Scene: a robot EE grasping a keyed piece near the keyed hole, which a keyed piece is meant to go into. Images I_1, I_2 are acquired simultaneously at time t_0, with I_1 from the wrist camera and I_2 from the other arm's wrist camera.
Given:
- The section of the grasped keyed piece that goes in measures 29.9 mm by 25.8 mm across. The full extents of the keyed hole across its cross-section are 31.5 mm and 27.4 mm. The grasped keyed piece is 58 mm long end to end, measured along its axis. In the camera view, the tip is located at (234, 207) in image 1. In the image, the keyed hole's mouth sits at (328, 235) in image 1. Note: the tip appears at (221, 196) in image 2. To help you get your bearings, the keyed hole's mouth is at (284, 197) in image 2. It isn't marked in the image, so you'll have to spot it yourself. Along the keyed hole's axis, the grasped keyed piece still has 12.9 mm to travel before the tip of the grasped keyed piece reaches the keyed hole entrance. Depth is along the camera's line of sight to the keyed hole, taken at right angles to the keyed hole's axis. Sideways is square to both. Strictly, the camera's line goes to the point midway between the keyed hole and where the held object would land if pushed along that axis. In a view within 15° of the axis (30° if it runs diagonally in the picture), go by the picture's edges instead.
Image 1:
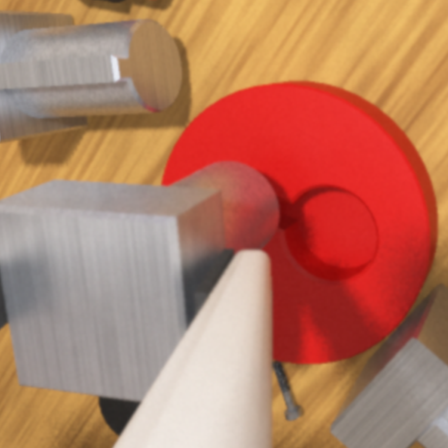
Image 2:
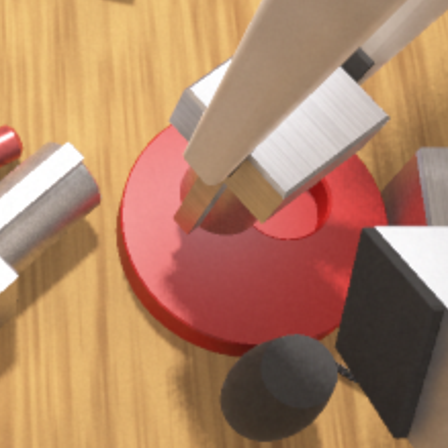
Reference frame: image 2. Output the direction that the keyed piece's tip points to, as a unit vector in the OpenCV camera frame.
[-0.04, 0.30, 0.95]
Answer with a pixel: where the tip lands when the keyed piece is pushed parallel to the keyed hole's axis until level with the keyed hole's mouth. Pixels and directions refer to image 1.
(256, 195)
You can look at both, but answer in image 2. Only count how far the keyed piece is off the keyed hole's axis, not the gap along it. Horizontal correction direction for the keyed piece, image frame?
right
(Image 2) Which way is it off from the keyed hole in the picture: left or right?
Left
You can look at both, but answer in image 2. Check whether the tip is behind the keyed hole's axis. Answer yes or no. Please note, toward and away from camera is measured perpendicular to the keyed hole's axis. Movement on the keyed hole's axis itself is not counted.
No
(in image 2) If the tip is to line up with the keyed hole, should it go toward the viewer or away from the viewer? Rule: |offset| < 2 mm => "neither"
Away
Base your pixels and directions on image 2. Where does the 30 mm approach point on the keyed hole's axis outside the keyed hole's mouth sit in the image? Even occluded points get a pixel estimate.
(314, 154)
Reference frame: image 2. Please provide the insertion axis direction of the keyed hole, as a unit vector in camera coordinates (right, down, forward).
[0.03, 0.31, 0.95]
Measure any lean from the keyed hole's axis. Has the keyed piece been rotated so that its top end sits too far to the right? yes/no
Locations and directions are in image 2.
yes
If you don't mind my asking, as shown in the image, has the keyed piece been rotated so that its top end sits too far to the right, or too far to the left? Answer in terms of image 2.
Its top end sits 4° too far to the right.
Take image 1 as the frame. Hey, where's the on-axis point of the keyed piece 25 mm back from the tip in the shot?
(185, 241)
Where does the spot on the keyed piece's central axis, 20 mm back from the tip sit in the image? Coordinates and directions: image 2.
(241, 168)
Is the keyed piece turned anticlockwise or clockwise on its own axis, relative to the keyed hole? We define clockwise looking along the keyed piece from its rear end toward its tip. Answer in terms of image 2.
Anticlockwise
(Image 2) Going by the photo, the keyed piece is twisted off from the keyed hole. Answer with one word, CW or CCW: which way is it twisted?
CCW
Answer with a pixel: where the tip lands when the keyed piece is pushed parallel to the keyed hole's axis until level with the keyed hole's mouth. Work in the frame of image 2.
(212, 213)
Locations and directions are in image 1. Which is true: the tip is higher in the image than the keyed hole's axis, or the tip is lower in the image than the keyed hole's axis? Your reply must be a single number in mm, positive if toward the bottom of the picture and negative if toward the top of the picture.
-10
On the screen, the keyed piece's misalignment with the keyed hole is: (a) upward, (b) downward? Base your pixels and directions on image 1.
(a) upward
